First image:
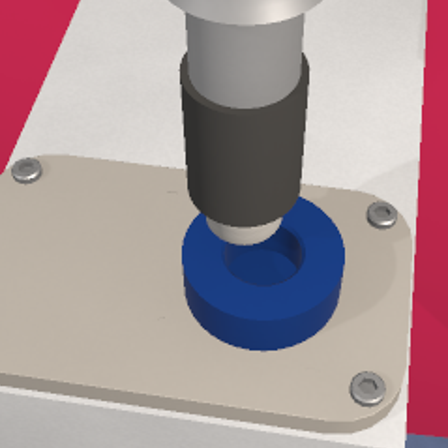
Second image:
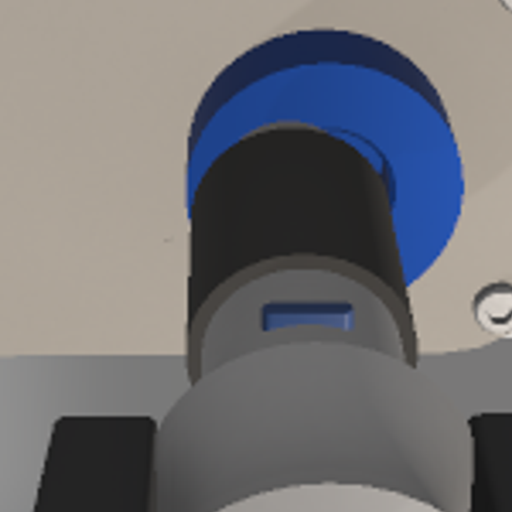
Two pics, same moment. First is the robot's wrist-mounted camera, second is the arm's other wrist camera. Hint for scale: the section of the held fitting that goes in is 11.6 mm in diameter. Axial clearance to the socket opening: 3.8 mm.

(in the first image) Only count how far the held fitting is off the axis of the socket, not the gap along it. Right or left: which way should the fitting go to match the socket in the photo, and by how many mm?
Right, 3.0 mm

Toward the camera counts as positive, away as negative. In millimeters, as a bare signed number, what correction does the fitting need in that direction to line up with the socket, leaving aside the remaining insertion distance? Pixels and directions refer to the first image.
3.6

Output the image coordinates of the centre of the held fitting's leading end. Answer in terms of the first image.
(243, 216)

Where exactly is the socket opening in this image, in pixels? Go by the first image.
(263, 251)

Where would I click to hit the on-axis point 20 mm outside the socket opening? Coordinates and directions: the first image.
(266, 161)

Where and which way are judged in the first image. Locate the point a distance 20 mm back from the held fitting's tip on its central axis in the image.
(244, 121)

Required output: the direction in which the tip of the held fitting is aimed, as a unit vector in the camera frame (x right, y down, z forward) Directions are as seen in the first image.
[-0.01, 0.63, 0.78]

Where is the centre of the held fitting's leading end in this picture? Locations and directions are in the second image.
(286, 180)

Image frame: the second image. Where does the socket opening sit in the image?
(324, 193)

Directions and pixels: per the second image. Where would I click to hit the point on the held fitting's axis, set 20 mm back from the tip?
(296, 292)

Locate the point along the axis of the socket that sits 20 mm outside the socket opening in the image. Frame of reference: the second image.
(338, 303)

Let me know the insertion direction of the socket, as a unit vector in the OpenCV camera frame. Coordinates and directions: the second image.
[0.02, -0.46, 0.89]

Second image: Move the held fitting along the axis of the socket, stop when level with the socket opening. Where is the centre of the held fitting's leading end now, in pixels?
(285, 161)

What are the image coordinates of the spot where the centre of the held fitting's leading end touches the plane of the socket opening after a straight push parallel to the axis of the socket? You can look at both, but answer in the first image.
(243, 231)

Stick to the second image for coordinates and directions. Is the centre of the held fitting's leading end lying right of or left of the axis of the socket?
Left

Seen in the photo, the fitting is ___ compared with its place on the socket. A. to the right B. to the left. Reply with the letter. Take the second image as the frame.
B
